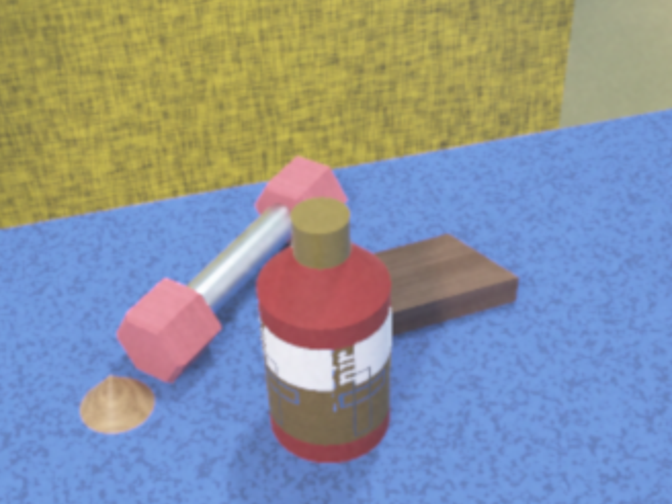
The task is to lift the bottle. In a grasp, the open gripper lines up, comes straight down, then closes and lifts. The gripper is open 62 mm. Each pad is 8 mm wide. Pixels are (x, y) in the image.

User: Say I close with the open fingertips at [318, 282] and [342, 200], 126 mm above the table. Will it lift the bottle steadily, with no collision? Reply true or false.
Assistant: true
